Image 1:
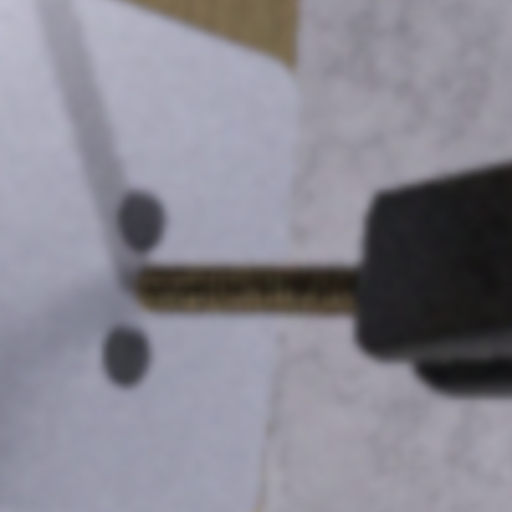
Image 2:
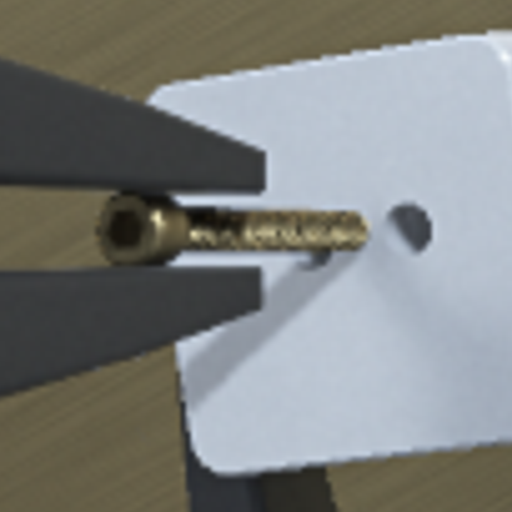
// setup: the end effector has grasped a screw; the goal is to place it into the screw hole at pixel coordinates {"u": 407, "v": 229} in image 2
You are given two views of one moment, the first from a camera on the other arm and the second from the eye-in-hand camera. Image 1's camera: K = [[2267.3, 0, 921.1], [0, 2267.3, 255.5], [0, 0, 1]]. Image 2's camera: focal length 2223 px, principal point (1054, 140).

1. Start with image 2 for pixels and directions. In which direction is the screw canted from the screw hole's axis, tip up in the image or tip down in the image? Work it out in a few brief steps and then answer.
Tip at (352, 231)
20 mm back along its center line: (174, 229)
If it were straight, that would be at (176, 263)
The difference has a component of 33.8 px up in the image
At about 16.23 px/mm, that's 33.8 / 16.23 = 2.1 mm
Its tail end leans asin(2.1 / 20) = 6° that way, so its tip points down in the image
Answer: down

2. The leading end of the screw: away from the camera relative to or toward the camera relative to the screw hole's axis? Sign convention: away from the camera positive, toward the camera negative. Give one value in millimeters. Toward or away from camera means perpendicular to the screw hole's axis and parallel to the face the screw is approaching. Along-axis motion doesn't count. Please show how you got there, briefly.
Image 2: tip at (352, 231), screw hole at (407, 229)
Image 1: tip at (148, 288), screw hole at (126, 354)
Let g be the gap along the axis, d the offset away from image 2's camera, and s the offset downward in image 2
s ≈ -0.6 mm
In image 2 it looks 3.7 mm out along the axis: 0.51 g + 0.86 d = 3.7
In image 1 it looks 1.1 mm out along the axis: 0.72 g + 0.07 d - 0.69 s = 1.1
Solving: g = 0.6 mm, d = 4.0 mm
Answer: 4.0
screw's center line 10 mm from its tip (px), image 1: (298, 290)
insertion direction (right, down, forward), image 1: [-0.91, 0.02, 0.41]
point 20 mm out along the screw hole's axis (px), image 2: (239, 262)
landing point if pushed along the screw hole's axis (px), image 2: (357, 230)
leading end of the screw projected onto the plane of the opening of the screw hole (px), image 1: (140, 288)
